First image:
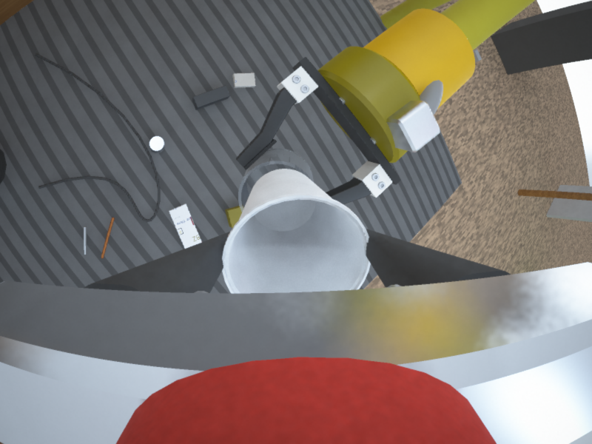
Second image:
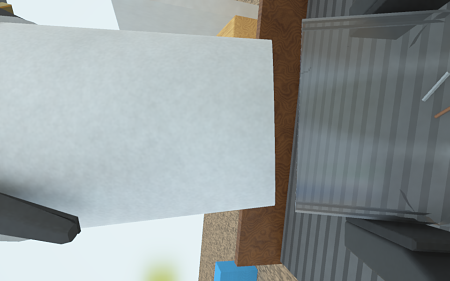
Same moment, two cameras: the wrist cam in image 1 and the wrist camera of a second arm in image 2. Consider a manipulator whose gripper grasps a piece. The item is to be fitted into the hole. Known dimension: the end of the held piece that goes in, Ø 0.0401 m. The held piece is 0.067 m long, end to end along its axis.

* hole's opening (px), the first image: (276, 198)
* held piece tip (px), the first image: (283, 201)
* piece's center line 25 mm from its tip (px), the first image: (287, 220)
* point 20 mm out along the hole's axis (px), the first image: (275, 212)
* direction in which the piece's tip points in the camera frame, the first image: [-0.12, -0.44, 0.89]
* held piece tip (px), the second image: (272, 123)
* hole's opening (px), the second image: (298, 118)
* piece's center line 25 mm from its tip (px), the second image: (177, 126)
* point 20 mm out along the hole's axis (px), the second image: (224, 117)
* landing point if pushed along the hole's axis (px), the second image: (298, 124)
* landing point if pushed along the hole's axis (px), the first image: (283, 197)
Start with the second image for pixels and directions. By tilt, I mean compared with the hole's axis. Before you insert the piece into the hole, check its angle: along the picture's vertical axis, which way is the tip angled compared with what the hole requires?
Up
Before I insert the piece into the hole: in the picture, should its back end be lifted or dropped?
Lifted
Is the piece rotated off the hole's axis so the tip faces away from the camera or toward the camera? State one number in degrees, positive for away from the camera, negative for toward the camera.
+6
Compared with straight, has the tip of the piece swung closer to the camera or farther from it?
farther
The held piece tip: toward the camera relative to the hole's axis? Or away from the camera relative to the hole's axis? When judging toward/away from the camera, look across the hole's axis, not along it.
toward
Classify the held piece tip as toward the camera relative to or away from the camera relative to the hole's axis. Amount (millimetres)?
4 mm toward
